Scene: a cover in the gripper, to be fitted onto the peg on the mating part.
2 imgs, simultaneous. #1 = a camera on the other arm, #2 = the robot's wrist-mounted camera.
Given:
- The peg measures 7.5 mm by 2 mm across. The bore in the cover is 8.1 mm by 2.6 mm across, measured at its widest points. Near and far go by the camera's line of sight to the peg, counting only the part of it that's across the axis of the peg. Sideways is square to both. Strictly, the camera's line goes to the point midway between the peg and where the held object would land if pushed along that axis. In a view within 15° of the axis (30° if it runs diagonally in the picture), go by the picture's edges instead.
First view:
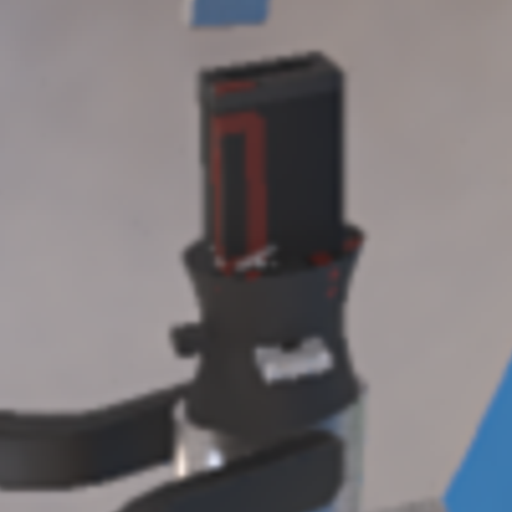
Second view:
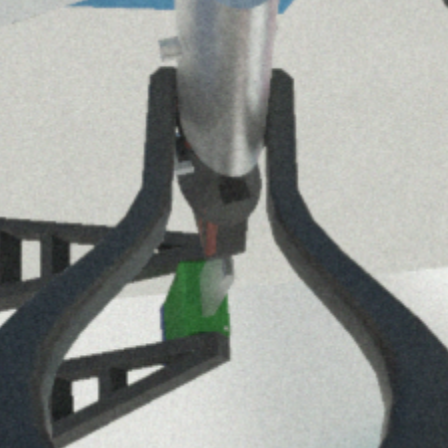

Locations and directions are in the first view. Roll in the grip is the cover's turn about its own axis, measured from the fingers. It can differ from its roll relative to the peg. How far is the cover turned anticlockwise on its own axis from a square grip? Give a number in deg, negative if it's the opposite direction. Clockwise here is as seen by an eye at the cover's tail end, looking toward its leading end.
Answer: +15.6

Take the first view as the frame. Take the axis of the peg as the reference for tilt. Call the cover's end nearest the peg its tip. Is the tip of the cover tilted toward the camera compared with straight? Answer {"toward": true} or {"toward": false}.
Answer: {"toward": false}

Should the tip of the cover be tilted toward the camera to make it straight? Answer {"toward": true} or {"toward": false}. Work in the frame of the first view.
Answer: {"toward": true}

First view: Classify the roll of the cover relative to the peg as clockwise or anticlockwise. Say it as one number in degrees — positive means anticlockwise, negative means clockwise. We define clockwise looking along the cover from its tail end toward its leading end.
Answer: +9.0

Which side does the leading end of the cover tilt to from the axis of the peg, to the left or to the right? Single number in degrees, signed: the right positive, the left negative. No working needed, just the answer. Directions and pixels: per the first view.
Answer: -9.9

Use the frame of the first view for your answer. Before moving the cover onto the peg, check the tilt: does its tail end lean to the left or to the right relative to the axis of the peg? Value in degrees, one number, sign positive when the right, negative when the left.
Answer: +9.9

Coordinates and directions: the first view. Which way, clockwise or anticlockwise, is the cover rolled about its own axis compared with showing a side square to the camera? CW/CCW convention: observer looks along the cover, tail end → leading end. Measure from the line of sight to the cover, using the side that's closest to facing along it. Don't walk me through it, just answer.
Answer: Clockwise
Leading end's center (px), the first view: (270,69)
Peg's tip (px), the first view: (223,25)
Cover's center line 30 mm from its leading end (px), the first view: (273,375)
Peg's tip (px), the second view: (227,255)
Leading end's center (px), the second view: (216,224)
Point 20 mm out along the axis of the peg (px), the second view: (250,212)
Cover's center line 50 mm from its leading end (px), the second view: (223,36)
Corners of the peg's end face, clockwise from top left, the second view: (222,236), (228,236), (232,274), (226,275)
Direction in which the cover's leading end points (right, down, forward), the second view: [-0.02, 0.60, 0.80]
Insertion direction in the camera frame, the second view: [-0.16, 0.50, 0.85]
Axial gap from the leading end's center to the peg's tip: 4 mm
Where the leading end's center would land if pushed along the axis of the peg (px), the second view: (213,231)
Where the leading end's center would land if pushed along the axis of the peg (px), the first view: (275,30)
